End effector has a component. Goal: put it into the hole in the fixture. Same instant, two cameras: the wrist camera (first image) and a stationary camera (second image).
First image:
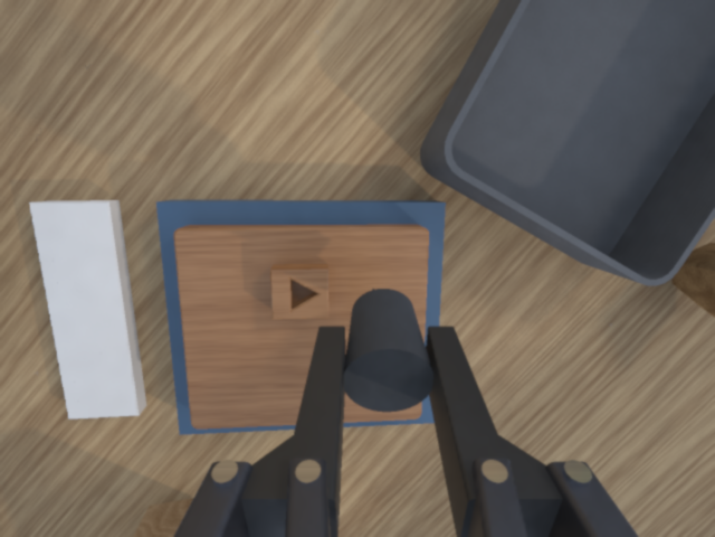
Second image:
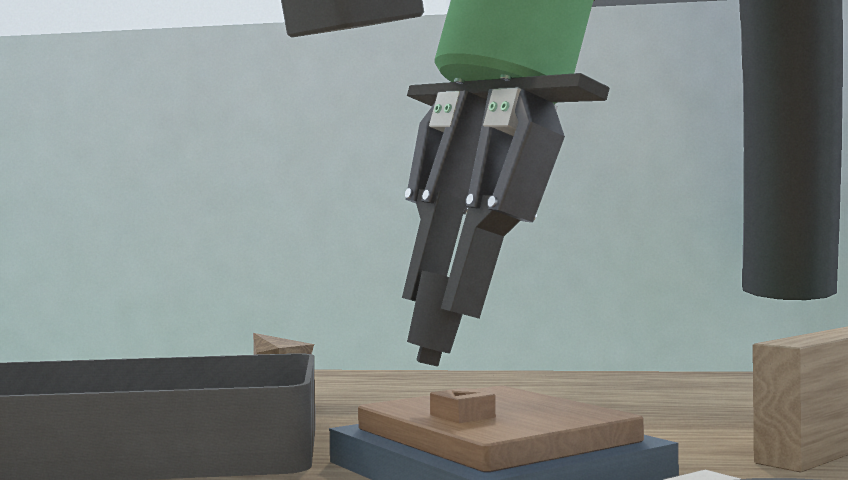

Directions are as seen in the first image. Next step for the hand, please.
Tilt the component's tail end 7° to the right and 15° nearer to the camera, pivoting on its tip. Move the component 28.5 mm to the left and 3.8 mm nearer to the camera. Then slide it straight in.
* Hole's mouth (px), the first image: [300, 294]
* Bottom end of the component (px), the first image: [381, 301]
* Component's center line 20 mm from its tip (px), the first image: [384, 337]
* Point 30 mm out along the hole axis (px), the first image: [294, 323]
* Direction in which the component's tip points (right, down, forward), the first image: [0.00, -0.48, 0.88]
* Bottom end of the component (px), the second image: [424, 363]
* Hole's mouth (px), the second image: [462, 393]
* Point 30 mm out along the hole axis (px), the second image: [461, 321]
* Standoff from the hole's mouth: 9.2 mm
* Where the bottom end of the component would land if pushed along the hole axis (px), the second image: [424, 383]
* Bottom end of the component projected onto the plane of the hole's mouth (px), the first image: [378, 293]
